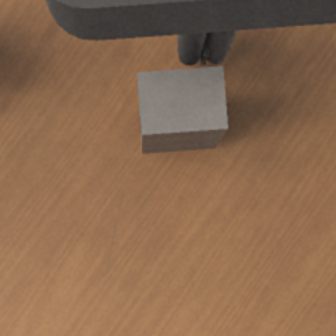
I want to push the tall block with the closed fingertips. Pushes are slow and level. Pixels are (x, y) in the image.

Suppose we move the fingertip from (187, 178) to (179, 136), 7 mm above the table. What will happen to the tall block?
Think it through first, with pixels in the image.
In the image, it goes mostly up.
The center of mass is at (179, 113). Projected to the push's height, it's at (177, 122).
The push's line passes through the center of mass.
Pushing up, through the center of mass, slides it with almost no turn.
Answer: It slides along with almost no turn.
